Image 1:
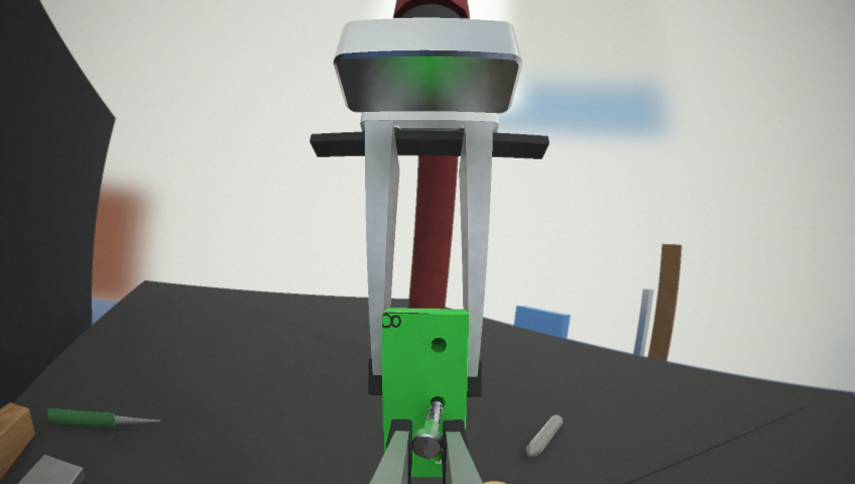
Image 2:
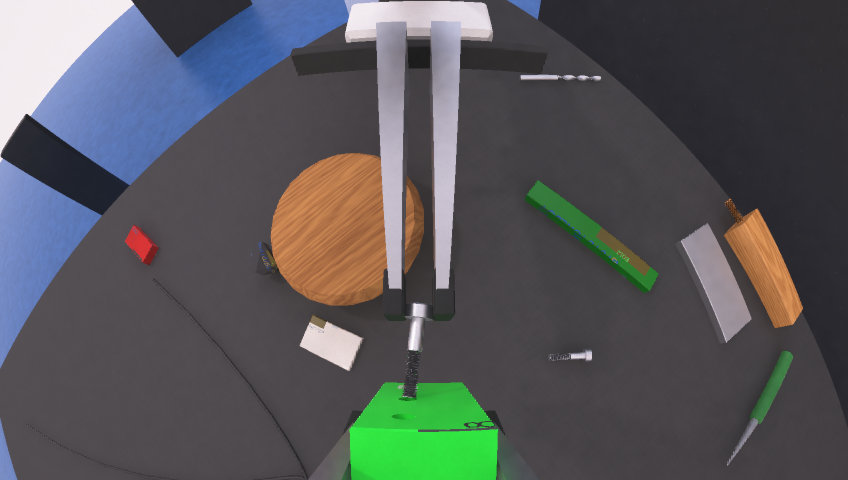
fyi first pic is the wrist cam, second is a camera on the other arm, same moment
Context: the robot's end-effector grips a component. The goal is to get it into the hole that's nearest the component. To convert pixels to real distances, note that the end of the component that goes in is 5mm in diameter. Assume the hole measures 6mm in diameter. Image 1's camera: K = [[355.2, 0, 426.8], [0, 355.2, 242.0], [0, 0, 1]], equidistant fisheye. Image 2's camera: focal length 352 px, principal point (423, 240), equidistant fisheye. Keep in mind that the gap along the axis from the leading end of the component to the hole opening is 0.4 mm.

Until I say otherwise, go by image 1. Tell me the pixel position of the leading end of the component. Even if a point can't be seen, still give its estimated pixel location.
(436, 406)
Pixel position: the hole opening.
(437, 403)
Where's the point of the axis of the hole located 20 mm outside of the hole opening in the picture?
(438, 422)
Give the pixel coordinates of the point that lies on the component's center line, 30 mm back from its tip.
(426, 446)
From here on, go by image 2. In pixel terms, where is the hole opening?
(407, 398)
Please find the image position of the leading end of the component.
(409, 397)
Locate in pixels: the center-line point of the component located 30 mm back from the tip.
(419, 306)
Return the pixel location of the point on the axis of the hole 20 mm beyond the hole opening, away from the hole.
(407, 337)
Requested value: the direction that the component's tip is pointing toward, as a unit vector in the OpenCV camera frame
[-0.11, 0.93, -0.34]
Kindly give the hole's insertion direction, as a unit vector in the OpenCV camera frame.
[0.00, 0.97, -0.25]
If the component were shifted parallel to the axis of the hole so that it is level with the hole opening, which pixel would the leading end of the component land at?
(409, 398)
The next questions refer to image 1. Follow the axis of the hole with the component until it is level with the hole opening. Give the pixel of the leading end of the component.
(436, 406)
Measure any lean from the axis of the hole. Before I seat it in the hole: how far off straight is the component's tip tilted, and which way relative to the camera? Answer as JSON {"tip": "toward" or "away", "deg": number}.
{"tip": "toward", "deg": 5.2}
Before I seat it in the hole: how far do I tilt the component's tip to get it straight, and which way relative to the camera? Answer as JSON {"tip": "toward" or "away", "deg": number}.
{"tip": "away", "deg": 5.2}
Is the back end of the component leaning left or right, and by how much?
Left, 6.6°
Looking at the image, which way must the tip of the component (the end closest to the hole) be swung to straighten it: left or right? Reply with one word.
left
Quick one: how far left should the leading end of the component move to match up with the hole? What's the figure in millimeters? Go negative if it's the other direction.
0
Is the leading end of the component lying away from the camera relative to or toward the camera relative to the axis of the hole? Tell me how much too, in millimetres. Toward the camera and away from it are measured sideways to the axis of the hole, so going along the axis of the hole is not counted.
away, 1 mm
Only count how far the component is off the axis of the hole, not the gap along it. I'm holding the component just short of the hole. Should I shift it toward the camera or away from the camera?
I should shift it toward the camera.
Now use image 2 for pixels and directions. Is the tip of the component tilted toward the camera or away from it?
toward
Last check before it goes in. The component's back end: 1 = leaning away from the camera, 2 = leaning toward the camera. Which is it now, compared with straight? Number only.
1
